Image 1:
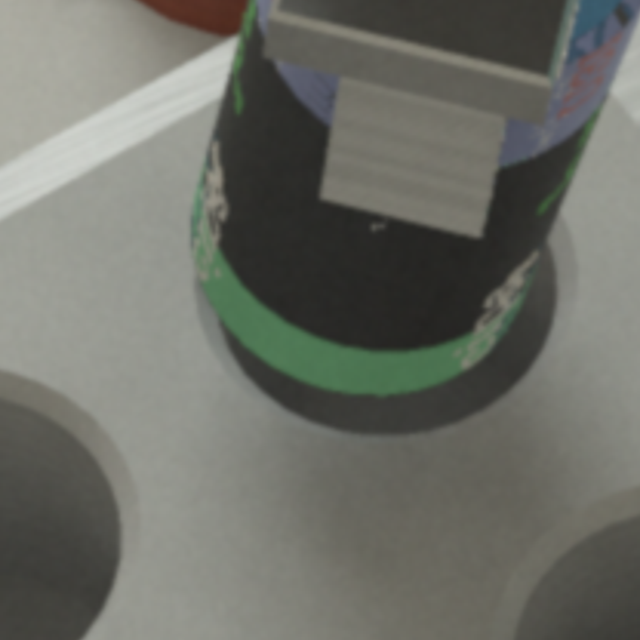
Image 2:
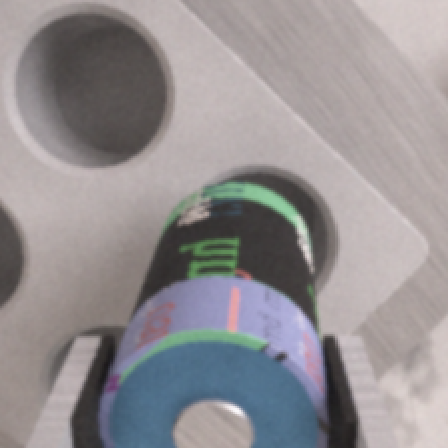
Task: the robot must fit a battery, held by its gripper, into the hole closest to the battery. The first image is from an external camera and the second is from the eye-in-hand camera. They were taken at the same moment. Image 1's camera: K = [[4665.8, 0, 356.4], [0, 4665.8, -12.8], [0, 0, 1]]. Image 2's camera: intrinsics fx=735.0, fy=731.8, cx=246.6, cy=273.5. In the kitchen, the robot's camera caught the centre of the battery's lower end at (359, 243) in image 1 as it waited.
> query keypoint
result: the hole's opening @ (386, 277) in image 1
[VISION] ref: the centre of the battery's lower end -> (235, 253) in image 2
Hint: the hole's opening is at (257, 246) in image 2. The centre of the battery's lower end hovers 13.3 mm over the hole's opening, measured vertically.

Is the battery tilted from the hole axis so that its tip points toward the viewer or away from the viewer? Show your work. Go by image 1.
Tip at (359, 243)
10 mm back along its center line: (376, 193)
If it were straight, that would be at (357, 185)
The difference has a component of 7.5 px toward the viewer
At about 8.83 px/mm, that's 7.5 / 8.83 = 0.8 mm
Its rear end leans asin(0.8 / 10) = 5° that way, so its tip points away from the viewer
=> away
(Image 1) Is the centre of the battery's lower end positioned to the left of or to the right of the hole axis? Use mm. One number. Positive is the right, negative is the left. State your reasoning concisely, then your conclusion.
Tip at (359, 243), hole at (386, 277)
Gap along the axis ≈ 13.3 mm
Pushed straight in, it lands at (362, 316)
Its miss has a component of 24.8 px to the left
Scale that way ≈ 10.13 px/mm
Offset = 24.8 / 10.13 = 2.4 mm
=> -2.4
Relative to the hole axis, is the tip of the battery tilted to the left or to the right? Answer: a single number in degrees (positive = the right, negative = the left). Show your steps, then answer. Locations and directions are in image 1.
Tip at (359, 243)
10 mm back along its center line: (376, 193)
If it were straight, that would be at (357, 185)
The difference has a component of 19.1 px to the right
At about 10.6 px/mm, that's 19.1 / 10.6 = 1.8 mm
Its rear end leans asin(1.8 / 10) = 10° that way, so its tip points to the left
=> -10
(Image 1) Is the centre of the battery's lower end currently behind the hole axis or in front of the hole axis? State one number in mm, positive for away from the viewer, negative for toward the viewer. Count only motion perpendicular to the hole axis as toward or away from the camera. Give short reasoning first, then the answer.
Image 1: tip at (359, 243), hole at (386, 277)
Image 2: tip at (235, 253), hole at (257, 246)
Let g be the gap along the axis, d the offset away from image 1's camera, and s the offset to the right in image 1
s ≈ -2.4 mm
In image 1 it looks 3.3 mm out along the axis: 0.54 g + 0.84 d = 3.3
In image 2 it looks -4.9 mm across the axis (right is positive): 0.98 d + 0.18 s = -4.9
Solving: g = 13.2 mm, d = -4.6 mm
=> -4.6
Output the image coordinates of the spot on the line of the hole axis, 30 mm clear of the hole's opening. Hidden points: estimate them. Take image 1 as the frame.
(380, 104)
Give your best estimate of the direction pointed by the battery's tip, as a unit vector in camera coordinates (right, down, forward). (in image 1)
[-0.16, 0.51, 0.84]
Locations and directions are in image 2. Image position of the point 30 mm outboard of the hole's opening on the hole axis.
(259, 279)
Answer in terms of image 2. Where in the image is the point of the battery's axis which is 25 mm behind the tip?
(228, 309)
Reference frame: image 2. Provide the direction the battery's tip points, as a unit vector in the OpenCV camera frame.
[0.03, -0.44, 0.90]
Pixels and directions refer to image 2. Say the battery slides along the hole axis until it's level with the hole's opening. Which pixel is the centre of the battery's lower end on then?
(235, 240)
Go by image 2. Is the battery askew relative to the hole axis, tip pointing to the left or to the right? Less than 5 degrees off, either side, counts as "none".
none
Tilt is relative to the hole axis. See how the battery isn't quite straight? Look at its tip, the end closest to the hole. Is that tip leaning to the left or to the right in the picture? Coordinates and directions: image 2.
Right
